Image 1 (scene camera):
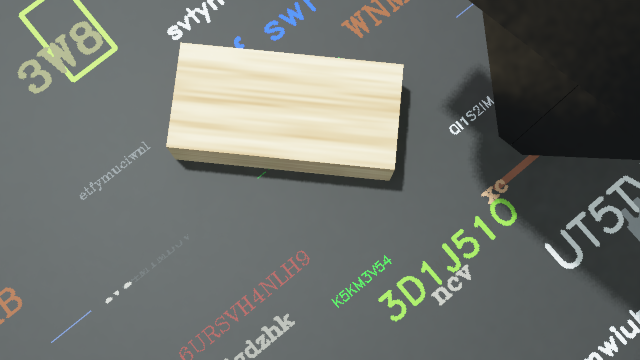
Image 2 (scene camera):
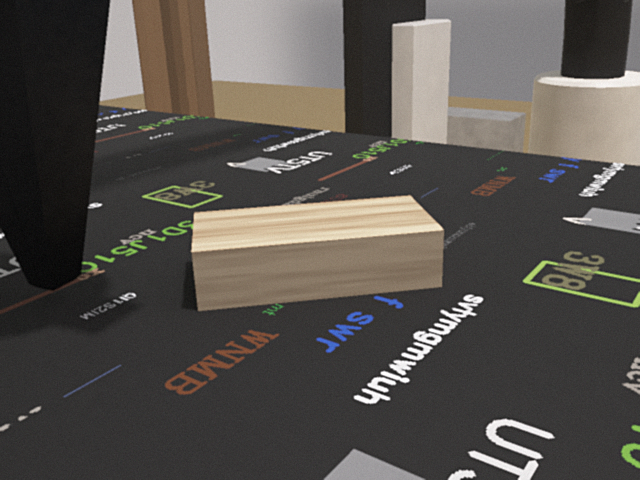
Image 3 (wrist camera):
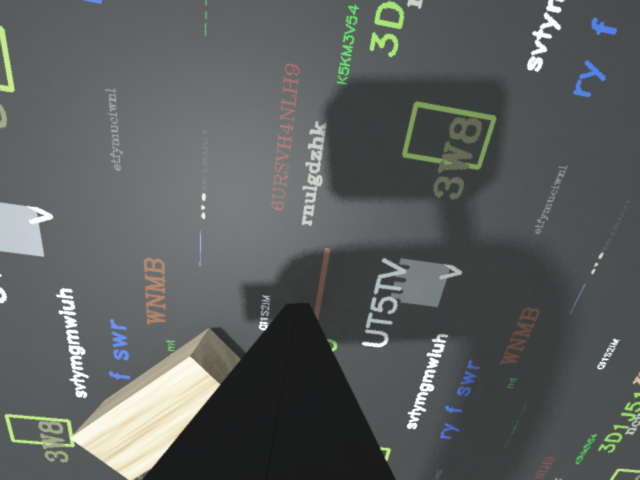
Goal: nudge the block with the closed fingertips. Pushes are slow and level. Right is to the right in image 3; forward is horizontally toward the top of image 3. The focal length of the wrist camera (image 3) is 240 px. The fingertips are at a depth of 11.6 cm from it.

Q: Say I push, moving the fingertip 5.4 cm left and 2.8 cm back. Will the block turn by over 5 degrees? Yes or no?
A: Yes

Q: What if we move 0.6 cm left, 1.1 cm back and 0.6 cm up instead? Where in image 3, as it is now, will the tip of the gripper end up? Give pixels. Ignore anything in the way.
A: (286, 339)
